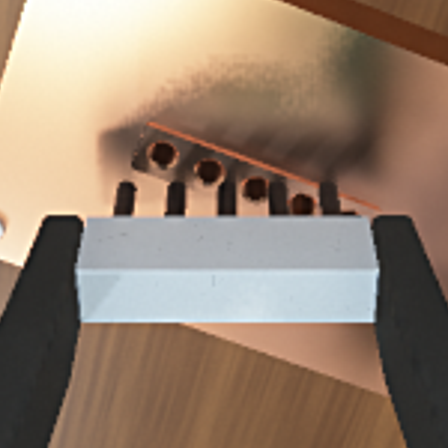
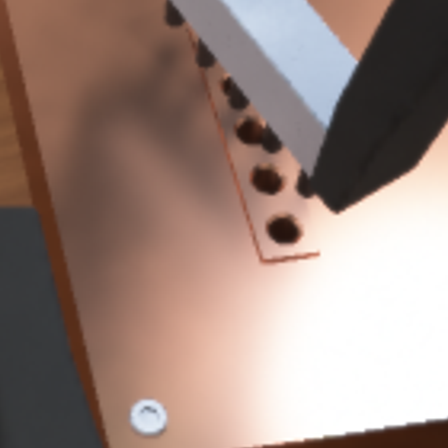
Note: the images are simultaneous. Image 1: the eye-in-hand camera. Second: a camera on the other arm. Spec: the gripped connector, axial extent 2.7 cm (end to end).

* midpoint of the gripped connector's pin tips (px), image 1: (227, 189)
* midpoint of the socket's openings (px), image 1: (256, 190)
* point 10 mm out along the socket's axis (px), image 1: (253, 219)
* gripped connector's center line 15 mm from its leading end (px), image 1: (227, 244)
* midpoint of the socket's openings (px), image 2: (252, 131)
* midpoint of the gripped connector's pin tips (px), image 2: (238, 100)
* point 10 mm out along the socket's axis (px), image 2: (264, 89)
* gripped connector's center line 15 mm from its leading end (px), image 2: (250, 46)
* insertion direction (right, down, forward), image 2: [-0.01, 0.57, 0.82]
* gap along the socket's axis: 1.3 mm
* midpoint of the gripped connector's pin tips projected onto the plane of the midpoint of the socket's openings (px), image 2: (237, 105)
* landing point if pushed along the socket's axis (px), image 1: (227, 185)
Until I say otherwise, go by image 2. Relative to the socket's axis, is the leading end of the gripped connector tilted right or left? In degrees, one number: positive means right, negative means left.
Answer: 1
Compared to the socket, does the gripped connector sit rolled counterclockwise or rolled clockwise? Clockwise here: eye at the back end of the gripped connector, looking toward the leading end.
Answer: counterclockwise
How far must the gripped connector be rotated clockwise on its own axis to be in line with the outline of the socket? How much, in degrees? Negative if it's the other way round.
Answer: 21
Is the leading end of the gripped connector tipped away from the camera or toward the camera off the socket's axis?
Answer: away
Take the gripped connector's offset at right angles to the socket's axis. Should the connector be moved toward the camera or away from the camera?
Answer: toward the camera
